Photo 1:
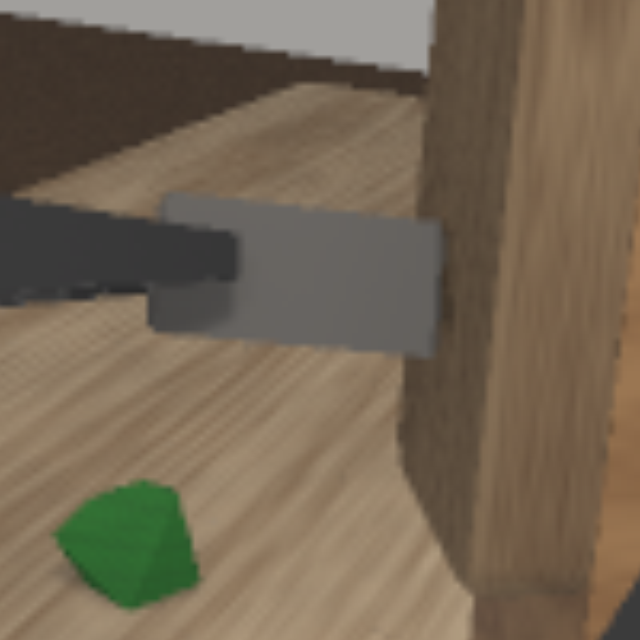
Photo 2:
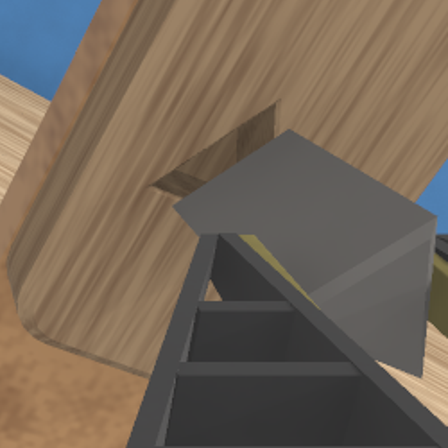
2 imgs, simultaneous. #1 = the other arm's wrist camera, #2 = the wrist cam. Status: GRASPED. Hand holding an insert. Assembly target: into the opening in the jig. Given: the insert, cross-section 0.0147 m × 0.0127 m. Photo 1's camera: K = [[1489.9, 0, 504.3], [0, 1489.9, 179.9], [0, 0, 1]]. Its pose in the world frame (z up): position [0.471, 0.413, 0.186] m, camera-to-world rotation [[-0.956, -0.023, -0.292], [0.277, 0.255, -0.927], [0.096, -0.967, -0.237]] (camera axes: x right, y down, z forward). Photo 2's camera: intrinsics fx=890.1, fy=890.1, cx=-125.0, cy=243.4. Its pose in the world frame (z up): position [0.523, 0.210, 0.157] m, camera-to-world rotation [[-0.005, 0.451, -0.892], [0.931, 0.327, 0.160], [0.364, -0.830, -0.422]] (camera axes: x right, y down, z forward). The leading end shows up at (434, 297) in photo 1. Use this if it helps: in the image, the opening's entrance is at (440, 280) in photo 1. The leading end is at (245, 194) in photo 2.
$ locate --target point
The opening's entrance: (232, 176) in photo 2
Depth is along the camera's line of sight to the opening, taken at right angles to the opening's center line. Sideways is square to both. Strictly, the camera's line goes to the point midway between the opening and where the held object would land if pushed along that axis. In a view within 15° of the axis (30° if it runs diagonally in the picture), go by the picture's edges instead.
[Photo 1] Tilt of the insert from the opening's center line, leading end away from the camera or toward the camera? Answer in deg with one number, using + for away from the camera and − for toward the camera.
-1.5
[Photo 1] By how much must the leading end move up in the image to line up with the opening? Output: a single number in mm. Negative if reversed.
2
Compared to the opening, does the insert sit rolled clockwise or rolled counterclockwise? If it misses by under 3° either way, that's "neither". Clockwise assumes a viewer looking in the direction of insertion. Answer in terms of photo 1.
neither
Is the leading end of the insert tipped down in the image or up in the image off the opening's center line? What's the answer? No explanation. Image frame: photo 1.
down
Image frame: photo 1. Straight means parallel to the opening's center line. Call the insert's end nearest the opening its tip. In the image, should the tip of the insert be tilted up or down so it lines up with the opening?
up
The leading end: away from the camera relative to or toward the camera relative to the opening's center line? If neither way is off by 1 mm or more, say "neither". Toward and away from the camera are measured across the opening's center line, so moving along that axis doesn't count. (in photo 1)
toward
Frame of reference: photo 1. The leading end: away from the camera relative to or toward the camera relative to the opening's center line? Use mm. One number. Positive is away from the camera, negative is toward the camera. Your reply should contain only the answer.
-1
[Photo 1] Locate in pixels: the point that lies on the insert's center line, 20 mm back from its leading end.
(250, 278)
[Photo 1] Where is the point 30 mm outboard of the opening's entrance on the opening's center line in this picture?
(161, 279)
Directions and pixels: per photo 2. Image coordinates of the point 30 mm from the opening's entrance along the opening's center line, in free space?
(360, 314)
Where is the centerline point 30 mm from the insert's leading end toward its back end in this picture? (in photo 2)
(378, 308)
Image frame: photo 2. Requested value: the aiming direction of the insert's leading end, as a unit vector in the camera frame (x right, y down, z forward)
[0.03, -0.36, 0.93]
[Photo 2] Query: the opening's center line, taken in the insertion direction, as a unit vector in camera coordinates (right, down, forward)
[0.01, -0.45, 0.89]
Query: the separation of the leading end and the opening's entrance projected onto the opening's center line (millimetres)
1 mm
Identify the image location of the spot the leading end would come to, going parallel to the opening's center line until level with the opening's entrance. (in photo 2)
(242, 191)
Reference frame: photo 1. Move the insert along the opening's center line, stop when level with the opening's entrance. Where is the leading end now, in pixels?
(443, 297)
